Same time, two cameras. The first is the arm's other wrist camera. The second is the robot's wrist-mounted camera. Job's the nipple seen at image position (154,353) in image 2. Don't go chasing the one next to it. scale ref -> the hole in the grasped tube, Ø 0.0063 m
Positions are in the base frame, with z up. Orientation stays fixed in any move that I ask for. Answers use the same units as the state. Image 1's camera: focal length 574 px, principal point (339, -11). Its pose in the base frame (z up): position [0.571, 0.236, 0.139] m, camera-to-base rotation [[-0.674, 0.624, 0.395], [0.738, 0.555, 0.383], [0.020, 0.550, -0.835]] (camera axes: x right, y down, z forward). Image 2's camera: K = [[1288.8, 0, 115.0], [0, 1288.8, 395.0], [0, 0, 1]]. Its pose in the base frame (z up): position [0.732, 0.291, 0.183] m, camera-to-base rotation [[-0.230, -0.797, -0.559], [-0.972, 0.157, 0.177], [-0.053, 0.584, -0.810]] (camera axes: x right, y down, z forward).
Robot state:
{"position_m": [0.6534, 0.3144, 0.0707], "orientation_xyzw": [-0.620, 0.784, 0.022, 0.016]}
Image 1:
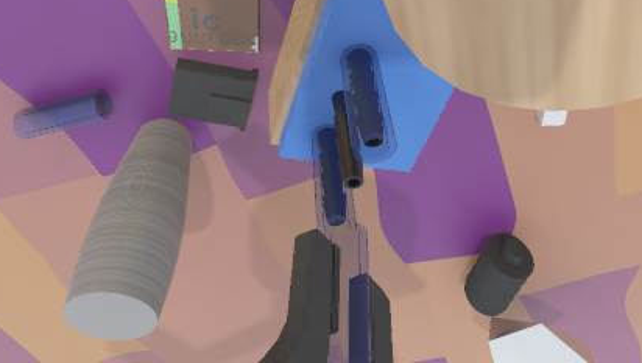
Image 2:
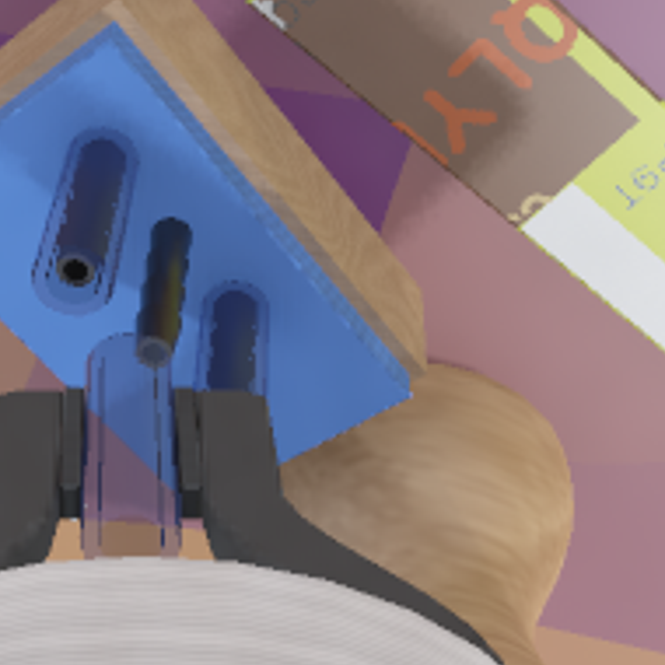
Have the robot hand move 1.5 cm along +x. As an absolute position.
[0.6684, 0.3144, 0.0707]
